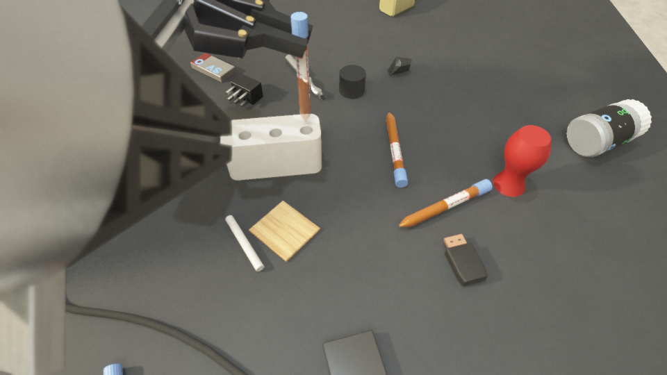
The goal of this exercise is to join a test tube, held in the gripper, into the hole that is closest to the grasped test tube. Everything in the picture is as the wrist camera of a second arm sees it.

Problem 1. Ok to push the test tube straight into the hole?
Yes. It's lined up and straight, so guide it straight in.

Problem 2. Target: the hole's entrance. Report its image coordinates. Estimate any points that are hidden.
[306, 129]

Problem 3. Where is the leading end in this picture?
[305, 120]

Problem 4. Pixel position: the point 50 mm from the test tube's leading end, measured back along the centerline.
[302, 64]

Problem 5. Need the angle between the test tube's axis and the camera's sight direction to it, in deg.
48°

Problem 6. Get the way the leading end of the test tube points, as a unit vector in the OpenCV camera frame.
[0.00, 0.62, 0.78]

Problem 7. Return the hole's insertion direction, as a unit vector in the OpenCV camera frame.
[0.00, 0.62, 0.78]

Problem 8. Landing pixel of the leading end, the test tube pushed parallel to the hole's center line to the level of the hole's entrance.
[306, 129]
